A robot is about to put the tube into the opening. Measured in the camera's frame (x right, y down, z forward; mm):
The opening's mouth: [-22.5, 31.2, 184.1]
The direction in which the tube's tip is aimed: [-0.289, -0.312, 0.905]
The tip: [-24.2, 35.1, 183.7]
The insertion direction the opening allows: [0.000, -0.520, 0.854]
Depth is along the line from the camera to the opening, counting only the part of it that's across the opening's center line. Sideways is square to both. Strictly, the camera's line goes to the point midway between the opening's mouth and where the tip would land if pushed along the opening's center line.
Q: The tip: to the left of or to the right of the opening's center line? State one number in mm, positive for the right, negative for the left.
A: -1
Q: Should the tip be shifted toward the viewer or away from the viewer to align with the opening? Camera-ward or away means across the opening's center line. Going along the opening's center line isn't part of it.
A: Toward
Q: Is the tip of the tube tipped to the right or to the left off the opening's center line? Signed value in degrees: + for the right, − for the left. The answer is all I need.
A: -14
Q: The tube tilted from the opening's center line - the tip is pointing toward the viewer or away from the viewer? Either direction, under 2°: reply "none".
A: Away
